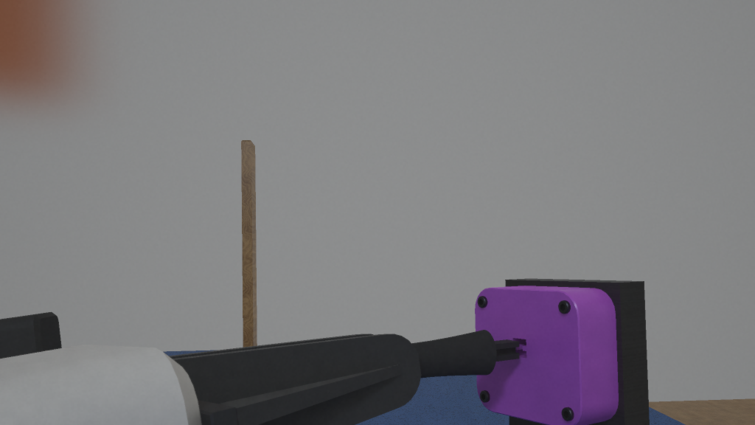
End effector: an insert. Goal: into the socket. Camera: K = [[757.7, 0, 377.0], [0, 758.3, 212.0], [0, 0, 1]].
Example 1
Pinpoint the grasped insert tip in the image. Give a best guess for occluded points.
[513, 348]
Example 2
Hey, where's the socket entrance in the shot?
[519, 347]
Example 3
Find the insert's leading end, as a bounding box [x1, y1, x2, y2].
[507, 339, 519, 358]
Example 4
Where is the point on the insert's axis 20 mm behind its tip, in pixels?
[471, 353]
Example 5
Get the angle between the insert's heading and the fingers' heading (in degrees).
5
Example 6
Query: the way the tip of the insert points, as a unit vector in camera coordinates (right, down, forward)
[0.83, 0.02, 0.56]
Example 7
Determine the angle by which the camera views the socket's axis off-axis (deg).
46
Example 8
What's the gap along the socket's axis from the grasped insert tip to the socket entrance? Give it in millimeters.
2 mm
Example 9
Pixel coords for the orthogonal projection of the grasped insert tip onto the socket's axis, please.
[515, 348]
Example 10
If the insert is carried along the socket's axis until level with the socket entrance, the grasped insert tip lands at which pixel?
[517, 348]
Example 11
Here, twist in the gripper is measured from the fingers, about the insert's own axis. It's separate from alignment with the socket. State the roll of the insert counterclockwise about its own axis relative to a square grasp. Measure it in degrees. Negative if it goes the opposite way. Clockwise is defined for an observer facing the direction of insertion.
-6
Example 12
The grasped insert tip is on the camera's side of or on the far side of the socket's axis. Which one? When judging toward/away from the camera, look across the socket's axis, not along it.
far side
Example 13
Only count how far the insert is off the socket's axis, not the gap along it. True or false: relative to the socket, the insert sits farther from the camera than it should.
True
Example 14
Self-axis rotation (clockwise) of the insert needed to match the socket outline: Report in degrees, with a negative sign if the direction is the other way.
-2
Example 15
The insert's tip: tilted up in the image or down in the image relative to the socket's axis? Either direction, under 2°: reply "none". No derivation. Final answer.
none
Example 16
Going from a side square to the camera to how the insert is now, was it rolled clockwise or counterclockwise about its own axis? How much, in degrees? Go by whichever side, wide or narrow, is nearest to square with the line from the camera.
12° clockwise
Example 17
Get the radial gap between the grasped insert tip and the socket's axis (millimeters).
1
